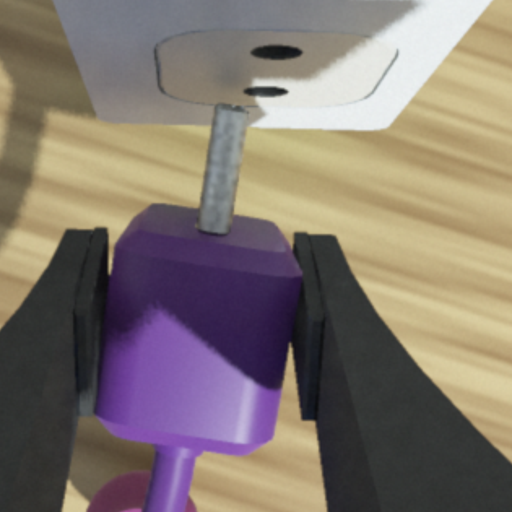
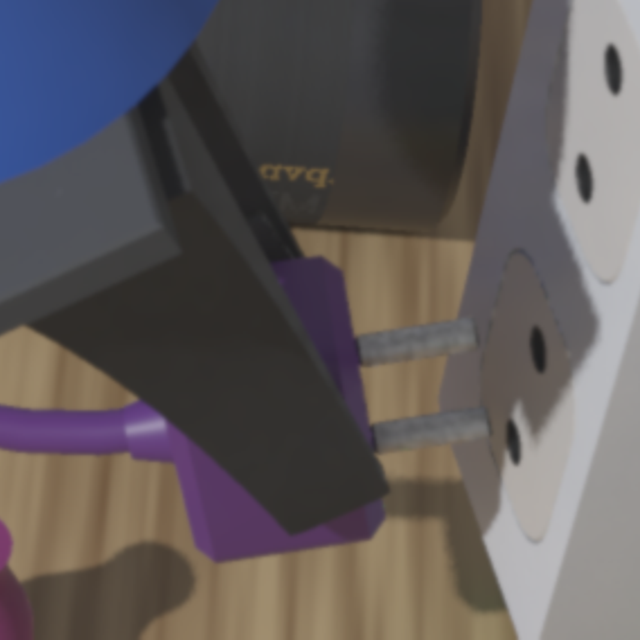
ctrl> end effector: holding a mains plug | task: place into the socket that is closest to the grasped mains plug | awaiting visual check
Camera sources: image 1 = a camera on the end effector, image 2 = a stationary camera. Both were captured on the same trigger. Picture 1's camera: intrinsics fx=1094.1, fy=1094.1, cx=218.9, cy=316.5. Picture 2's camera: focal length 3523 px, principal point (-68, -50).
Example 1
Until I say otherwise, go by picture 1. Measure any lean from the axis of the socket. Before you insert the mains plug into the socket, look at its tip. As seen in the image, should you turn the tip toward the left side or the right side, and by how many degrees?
The left side, 8.2 degrees
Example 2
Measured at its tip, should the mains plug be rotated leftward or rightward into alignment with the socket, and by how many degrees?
Leftward, 8.2°
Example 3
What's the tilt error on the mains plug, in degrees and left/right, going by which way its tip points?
8.2° right
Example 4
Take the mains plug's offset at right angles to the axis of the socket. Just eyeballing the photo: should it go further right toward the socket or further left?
It should go further right.
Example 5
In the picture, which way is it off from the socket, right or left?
left
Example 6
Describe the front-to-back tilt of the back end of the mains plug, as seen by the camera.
Leaning away from the camera
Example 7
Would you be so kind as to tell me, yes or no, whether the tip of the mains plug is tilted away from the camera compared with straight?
No
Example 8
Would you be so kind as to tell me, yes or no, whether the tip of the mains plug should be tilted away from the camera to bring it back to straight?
Yes
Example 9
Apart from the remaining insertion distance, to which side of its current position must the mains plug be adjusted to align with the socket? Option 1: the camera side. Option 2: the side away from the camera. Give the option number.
1
